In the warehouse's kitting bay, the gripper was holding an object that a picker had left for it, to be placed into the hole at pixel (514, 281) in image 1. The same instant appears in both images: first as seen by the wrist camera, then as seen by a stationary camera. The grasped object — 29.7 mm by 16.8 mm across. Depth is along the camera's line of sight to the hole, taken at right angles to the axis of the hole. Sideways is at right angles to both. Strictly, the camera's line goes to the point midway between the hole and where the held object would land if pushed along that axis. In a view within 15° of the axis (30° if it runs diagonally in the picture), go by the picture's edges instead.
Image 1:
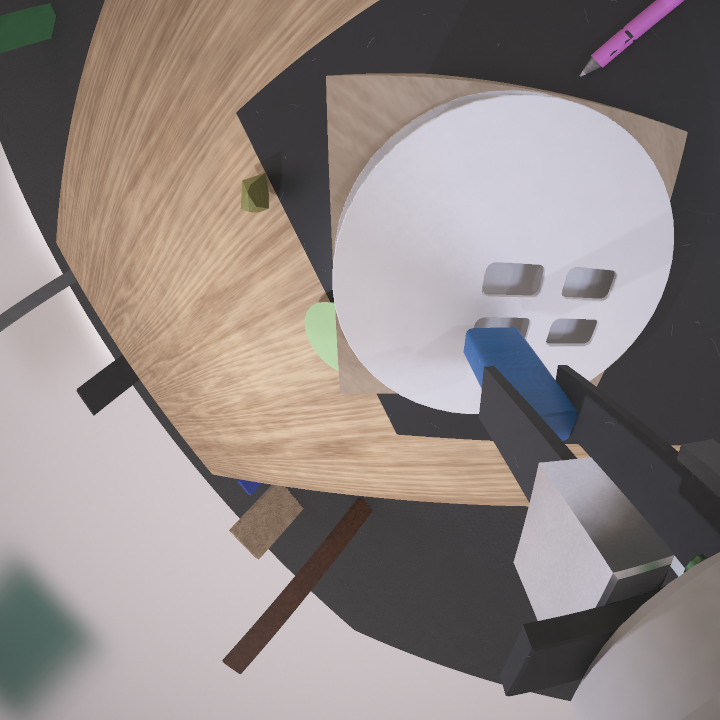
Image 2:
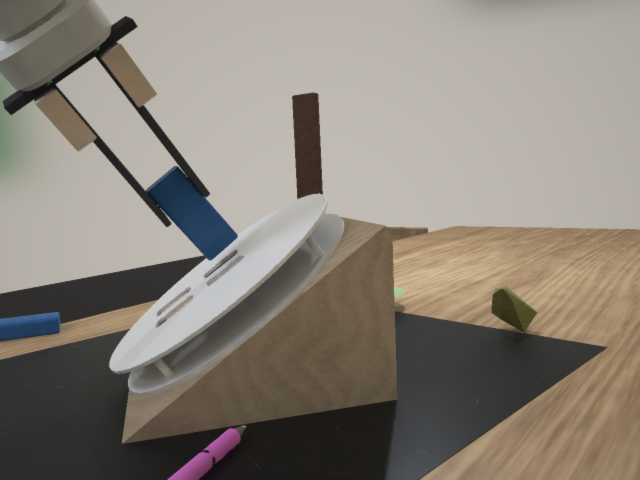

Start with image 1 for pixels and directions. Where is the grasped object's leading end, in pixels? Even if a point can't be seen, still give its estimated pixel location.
[490, 340]
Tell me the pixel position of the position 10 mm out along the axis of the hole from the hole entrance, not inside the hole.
[520, 291]
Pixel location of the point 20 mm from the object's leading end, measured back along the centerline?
[503, 361]
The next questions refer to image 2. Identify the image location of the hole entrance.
[225, 270]
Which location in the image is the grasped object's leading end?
[222, 247]
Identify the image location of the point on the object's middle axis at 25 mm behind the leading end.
[201, 223]
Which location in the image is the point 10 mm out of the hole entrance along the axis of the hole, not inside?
[216, 259]
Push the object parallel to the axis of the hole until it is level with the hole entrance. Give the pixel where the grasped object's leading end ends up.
[230, 256]
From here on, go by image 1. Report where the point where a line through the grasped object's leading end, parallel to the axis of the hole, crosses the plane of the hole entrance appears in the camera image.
[486, 329]
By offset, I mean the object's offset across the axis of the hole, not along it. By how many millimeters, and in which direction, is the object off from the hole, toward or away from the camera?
21 mm away from the camera
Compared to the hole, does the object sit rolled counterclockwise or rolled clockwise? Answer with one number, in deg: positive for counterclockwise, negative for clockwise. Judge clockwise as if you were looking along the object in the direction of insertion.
0.0
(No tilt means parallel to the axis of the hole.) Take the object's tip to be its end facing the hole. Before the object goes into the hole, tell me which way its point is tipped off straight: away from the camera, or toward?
Away
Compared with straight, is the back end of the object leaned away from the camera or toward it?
Toward the camera
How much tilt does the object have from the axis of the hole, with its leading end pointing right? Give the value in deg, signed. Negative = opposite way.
-6.8
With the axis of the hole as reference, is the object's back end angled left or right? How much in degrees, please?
6.8° right
